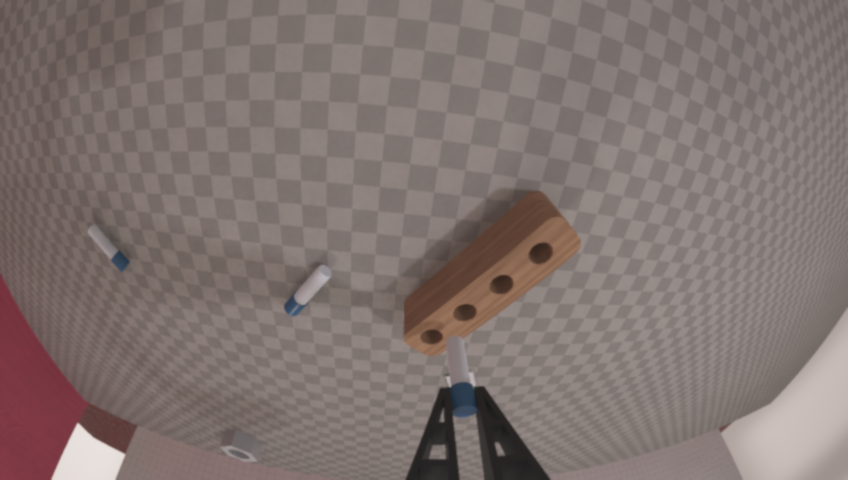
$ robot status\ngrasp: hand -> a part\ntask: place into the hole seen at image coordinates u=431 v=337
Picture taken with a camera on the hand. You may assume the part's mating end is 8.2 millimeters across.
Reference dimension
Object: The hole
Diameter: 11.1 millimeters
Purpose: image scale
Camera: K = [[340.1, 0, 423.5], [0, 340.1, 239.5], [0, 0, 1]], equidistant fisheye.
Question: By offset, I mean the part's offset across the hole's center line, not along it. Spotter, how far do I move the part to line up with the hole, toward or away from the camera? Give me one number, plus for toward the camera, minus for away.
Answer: -7.8 mm
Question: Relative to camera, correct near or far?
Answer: Far
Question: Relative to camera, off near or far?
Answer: Near
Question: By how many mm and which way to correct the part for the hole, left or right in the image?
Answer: 10.7 mm left
